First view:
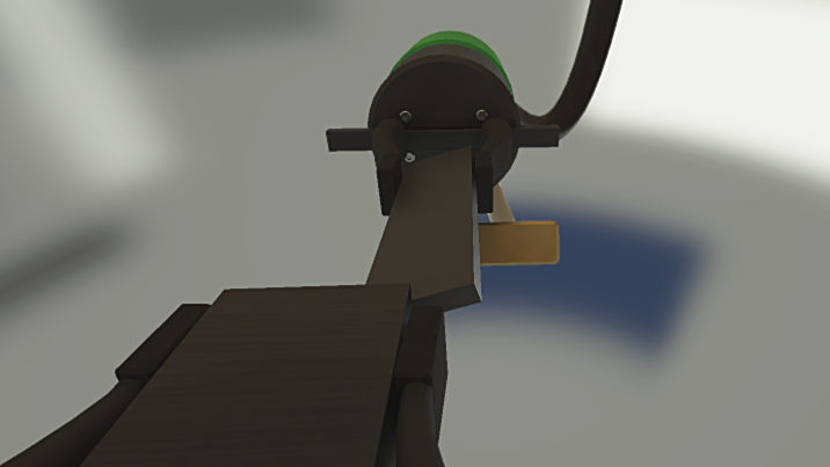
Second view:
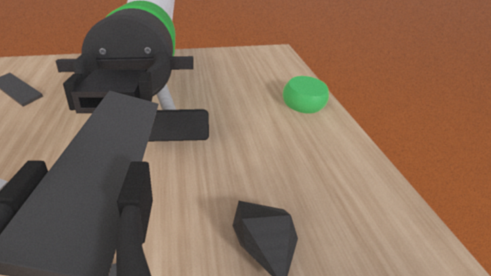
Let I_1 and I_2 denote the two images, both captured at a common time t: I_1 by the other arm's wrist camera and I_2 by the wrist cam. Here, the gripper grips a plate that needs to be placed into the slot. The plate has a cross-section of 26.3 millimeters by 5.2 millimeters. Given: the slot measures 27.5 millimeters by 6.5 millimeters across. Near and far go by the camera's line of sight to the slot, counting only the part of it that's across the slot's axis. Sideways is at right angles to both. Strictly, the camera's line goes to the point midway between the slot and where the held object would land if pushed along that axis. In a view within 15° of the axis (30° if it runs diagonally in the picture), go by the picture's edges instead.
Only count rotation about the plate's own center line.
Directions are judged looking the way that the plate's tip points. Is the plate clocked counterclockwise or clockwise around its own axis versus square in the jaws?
clockwise

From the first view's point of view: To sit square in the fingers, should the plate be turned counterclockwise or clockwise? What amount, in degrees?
clockwise, 17 degrees

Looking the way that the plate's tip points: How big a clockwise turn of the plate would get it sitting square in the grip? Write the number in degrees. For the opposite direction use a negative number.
-17
